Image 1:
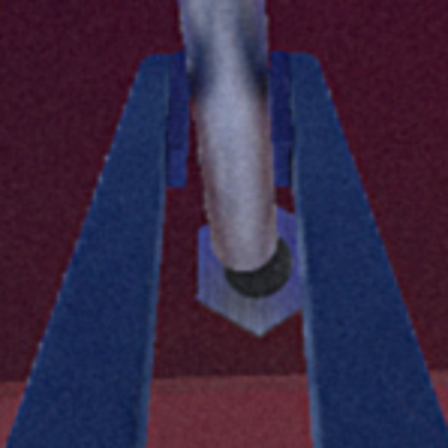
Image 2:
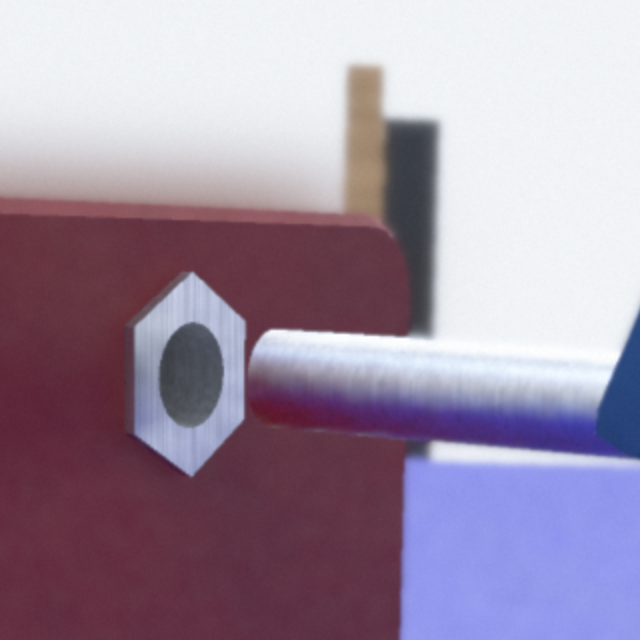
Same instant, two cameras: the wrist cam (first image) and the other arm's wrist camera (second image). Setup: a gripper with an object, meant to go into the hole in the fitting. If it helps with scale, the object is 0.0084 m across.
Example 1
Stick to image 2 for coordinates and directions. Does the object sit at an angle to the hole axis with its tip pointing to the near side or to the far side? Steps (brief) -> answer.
If it were straight, the object would be seen about 56° from end-on
It's seen about 58° from end-on
Its rear end leans 58 - 56 = 2° to the far side, so its tip points to the near side
=> near side
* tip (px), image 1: (244, 237)
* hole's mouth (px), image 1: (257, 262)
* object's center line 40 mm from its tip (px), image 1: (227, 63)
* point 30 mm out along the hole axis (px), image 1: (258, 145)
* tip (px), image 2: (274, 378)
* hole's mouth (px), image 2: (192, 375)
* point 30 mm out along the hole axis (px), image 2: (497, 401)
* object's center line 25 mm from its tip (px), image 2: (539, 399)
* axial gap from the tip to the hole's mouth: 7.5 mm
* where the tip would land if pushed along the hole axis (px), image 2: (203, 372)
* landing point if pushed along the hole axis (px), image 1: (244, 263)
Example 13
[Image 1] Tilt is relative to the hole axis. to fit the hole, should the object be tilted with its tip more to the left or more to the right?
left
